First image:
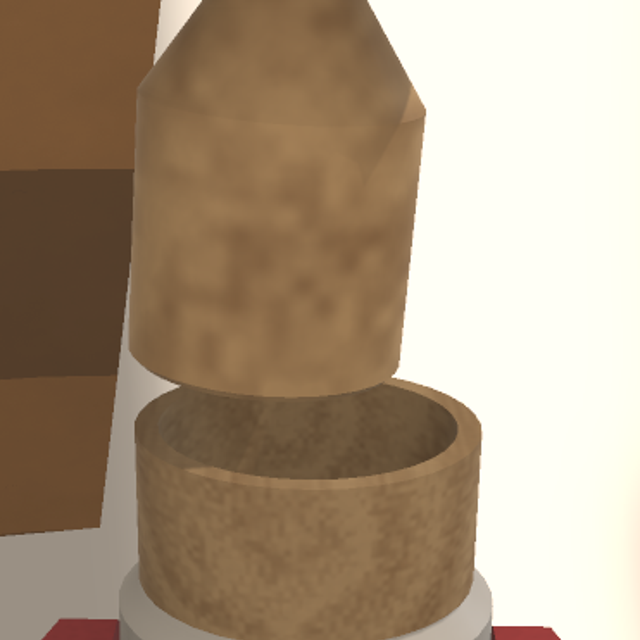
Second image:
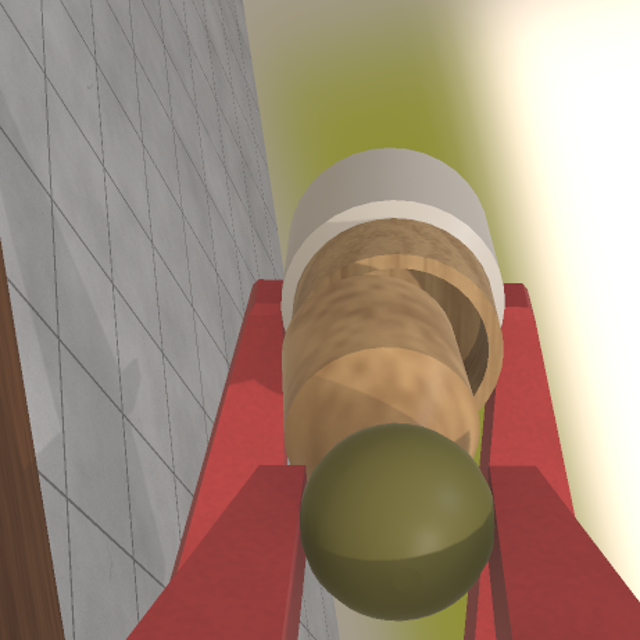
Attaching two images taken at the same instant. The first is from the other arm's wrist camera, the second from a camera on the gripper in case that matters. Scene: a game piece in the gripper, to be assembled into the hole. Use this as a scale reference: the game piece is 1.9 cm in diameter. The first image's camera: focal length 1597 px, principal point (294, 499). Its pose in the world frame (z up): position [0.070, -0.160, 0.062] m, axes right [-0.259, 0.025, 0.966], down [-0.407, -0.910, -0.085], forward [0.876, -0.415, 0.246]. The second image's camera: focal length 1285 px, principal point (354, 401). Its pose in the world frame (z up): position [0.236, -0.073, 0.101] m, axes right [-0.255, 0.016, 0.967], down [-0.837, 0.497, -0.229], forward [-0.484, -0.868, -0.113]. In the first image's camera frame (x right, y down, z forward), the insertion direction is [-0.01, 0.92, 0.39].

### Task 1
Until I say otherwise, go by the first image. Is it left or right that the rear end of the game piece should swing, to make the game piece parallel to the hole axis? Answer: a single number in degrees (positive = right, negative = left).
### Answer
-4
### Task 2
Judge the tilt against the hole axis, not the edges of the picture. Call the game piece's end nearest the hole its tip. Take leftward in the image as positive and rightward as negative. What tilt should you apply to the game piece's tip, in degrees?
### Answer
-4°
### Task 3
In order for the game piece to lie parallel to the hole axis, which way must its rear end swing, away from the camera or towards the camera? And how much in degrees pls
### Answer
0°
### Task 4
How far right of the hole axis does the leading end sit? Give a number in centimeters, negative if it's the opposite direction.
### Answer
-0.31
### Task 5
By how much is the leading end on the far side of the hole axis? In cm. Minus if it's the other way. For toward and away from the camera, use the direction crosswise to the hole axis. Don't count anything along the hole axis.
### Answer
0.21
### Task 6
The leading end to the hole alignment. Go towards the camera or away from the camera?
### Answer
towards
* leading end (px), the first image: (263, 357)
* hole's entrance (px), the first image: (308, 423)
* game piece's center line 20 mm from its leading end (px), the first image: (284, 65)
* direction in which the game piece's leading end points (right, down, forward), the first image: [-0.07, 0.92, 0.39]
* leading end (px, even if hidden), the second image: (368, 353)
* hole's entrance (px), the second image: (396, 354)
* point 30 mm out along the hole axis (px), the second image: (405, 498)
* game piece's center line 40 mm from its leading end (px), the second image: (405, 570)
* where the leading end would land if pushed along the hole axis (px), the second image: (368, 337)
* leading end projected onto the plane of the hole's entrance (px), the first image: (263, 412)
